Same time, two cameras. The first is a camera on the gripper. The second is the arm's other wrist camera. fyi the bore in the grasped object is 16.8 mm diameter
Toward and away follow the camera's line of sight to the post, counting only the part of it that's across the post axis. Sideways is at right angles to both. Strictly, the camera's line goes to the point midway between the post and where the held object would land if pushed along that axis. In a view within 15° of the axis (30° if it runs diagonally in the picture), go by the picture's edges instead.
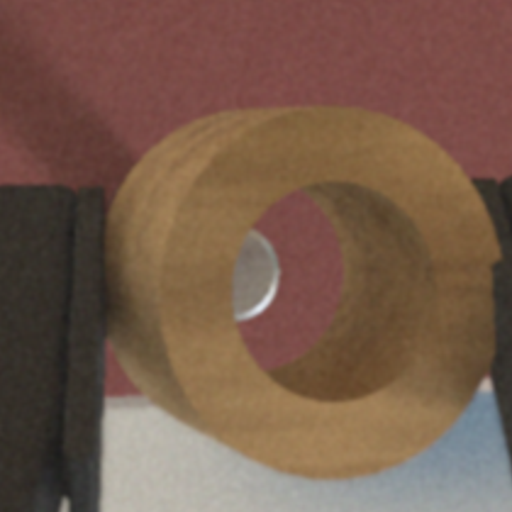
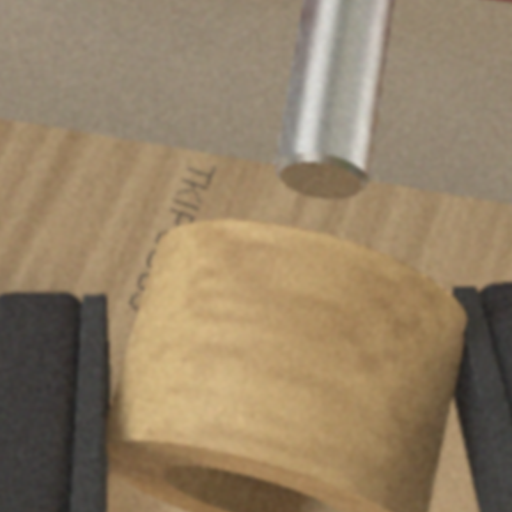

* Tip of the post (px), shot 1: (234, 273)
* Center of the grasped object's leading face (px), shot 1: (253, 272)
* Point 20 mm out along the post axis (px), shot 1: (291, 307)
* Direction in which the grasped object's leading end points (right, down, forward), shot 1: [-0.26, 0.12, 0.96]
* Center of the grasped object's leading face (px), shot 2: (310, 286)
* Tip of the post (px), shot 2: (320, 180)
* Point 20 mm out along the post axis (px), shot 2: (287, 388)
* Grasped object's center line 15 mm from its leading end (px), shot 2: (270, 447)
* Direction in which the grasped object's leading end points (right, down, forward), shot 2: [0.28, -0.86, 0.43]
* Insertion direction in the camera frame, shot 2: [0.20, -0.85, 0.49]
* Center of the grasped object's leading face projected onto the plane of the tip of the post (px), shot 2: (325, 188)
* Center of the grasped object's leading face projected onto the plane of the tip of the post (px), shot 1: (227, 258)
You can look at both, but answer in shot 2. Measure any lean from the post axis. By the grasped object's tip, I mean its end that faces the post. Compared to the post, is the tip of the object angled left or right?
Right.
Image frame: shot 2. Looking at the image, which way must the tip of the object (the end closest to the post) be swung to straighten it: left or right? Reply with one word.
left
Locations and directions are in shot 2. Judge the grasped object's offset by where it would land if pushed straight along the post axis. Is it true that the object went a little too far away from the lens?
Yes
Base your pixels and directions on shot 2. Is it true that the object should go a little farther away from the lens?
No
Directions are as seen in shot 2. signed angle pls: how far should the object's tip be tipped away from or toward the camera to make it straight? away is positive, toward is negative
+4°
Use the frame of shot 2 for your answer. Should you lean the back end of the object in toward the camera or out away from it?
toward
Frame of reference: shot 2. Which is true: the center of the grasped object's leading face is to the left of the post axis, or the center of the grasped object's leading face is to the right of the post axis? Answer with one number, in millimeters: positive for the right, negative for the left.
0.6
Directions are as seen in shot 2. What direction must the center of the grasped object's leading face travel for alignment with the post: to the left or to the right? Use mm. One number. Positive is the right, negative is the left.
-0.6
